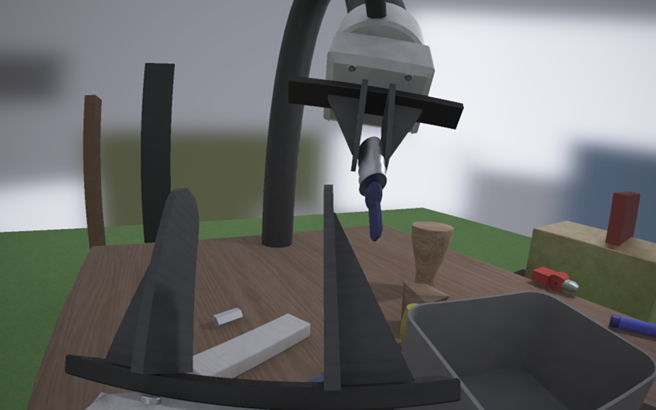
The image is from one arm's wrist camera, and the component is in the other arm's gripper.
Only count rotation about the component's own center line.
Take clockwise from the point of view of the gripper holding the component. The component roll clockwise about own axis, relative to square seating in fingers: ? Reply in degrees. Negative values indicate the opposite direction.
-19
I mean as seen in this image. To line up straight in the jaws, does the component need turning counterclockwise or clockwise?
Counterclockwise
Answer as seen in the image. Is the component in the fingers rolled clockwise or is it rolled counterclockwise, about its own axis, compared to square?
Clockwise
